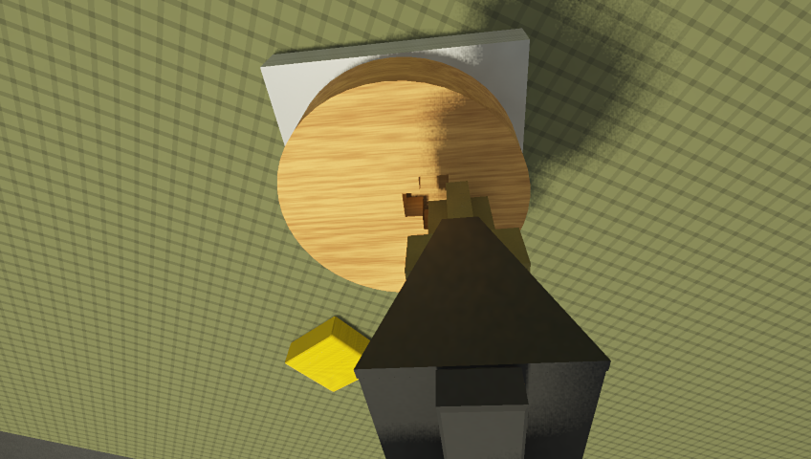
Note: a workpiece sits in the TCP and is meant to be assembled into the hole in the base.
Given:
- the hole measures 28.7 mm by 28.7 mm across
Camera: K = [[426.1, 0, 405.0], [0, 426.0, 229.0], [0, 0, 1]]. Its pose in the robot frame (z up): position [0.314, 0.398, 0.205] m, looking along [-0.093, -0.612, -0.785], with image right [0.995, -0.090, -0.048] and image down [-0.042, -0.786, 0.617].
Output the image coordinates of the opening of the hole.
(435, 203)
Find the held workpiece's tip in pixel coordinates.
(458, 207)
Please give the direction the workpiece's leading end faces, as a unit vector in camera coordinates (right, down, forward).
[0.06, -0.53, 0.85]
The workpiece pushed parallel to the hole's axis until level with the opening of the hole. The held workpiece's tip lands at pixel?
(457, 202)
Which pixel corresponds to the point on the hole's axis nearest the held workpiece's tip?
(435, 209)
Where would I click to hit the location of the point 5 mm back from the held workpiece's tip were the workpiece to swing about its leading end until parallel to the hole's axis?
(459, 214)
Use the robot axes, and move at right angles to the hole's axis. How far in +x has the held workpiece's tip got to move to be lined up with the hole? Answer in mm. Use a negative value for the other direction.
-9.9
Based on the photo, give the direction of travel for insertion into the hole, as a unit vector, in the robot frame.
[0.00, 0.00, -1.00]
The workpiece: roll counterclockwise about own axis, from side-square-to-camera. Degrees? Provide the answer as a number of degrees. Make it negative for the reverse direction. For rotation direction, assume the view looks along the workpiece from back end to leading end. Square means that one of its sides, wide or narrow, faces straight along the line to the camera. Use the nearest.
-2
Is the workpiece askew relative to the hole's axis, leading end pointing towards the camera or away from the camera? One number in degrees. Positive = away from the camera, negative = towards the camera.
6
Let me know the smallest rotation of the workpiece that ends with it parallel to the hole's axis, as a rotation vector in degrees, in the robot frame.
[6, 0, 0]
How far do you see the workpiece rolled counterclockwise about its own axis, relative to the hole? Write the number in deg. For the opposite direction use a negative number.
1
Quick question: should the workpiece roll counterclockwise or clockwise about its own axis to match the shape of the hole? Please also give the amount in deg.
Clockwise, 1 degree
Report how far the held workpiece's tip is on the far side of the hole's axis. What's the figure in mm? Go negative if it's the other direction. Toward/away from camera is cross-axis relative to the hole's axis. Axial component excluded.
-0.1
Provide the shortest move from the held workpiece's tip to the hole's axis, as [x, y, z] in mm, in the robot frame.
[-9.9, -0.2, 0.0]
